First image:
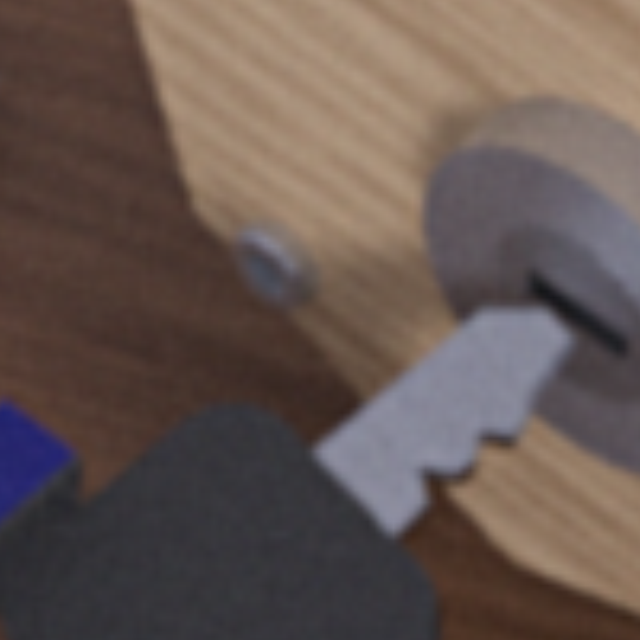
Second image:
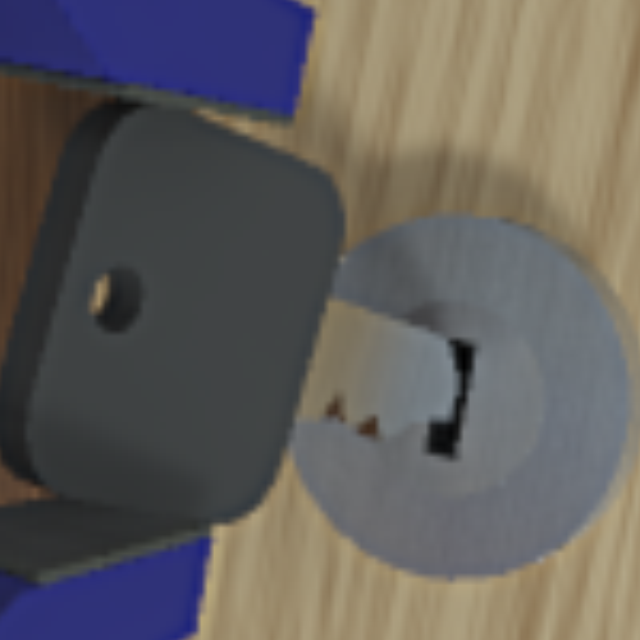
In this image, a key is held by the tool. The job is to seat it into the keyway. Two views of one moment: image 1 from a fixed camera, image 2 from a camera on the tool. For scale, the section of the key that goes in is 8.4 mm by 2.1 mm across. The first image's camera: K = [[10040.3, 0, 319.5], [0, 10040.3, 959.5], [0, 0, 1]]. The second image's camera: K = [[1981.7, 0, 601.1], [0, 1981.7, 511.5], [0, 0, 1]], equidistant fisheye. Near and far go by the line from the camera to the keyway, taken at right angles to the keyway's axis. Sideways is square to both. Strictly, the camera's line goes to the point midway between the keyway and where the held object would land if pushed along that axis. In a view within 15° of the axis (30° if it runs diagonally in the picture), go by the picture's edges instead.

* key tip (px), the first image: [560, 329]
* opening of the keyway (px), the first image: [577, 314]
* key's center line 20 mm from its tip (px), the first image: [332, 520]
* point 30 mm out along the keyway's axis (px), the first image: [281, 578]
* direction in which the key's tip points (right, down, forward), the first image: [0.76, -0.64, 0.13]
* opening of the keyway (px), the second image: [450, 398]
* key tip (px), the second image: [442, 398]
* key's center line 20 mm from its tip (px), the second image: [275, 348]
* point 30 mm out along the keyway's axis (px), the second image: [294, 427]
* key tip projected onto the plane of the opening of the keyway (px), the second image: [449, 397]
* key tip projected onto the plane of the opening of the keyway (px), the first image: [576, 314]
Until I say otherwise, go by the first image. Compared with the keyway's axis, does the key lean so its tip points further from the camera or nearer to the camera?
nearer
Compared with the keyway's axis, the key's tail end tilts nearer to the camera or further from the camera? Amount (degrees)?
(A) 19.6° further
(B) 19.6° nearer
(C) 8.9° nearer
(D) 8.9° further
A
